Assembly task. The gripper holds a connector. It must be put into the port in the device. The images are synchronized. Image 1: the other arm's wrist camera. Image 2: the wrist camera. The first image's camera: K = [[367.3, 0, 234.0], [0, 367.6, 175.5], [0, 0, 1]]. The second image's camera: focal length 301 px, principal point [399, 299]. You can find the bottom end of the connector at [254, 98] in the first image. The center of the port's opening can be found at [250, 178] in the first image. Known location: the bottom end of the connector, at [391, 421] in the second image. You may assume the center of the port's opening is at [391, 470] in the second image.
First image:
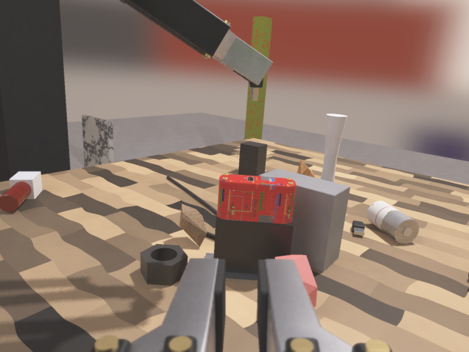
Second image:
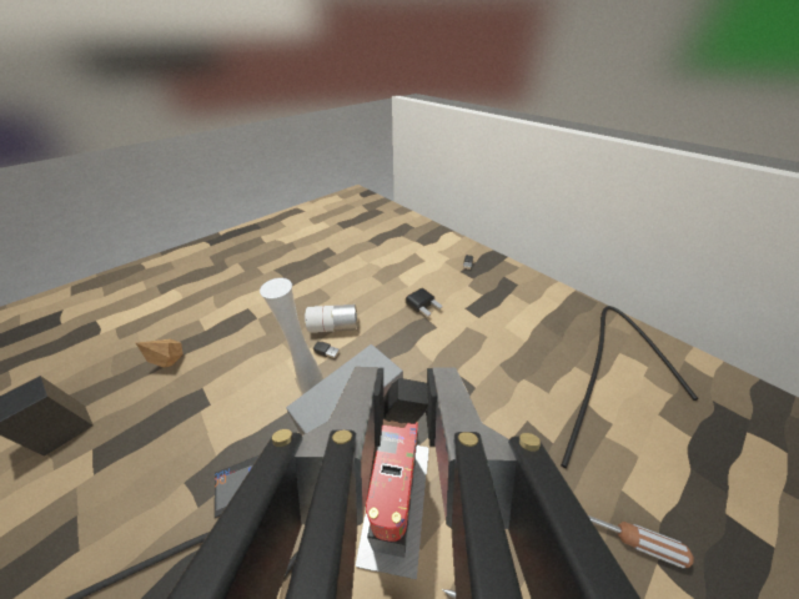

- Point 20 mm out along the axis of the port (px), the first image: [252, 157]
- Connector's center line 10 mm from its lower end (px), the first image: [255, 86]
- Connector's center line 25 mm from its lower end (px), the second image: [409, 396]
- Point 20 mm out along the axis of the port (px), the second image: [390, 458]
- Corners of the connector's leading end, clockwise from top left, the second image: [378, 414], [404, 418], [404, 428], [378, 424]
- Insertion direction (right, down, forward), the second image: [0.01, 0.73, 0.68]
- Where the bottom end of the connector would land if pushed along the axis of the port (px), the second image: [394, 476]
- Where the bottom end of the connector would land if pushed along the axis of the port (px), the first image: [247, 179]
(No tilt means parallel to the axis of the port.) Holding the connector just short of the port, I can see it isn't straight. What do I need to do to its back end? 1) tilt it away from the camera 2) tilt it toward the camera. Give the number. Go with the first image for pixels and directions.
1
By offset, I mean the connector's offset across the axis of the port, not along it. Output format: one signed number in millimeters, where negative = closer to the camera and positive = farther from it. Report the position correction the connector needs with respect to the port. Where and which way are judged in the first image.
3
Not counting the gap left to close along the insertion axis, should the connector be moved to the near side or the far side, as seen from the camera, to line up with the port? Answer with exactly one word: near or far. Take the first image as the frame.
far
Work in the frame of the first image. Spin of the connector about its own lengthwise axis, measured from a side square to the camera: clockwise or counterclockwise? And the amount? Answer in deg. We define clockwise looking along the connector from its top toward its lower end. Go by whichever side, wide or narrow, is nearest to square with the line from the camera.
Can't tell exactly from this view: somewhere between 18° clockwise and 15° counterclockwise. I'd look again from closer, or from another side.
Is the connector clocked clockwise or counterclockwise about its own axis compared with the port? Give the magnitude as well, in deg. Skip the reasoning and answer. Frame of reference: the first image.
Counterclockwise, 8°
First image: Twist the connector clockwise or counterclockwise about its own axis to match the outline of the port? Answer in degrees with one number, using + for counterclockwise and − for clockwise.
-8
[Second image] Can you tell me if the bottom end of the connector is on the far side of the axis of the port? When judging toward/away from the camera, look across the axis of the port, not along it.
No
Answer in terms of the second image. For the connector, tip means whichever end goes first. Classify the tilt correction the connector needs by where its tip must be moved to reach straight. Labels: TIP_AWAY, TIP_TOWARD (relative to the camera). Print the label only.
TIP_TOWARD
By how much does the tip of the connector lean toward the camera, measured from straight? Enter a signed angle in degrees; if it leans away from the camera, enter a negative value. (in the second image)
-5°
